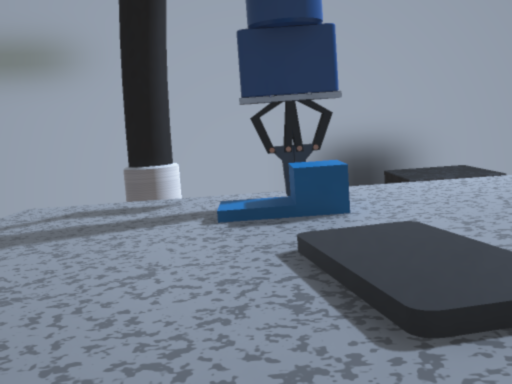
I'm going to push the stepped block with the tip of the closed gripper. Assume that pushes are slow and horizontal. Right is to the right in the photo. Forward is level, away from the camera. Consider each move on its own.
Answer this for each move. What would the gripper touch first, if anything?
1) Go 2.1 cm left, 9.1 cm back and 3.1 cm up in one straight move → The stepped block
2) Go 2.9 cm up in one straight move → Nothing
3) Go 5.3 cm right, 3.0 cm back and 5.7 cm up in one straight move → Nothing
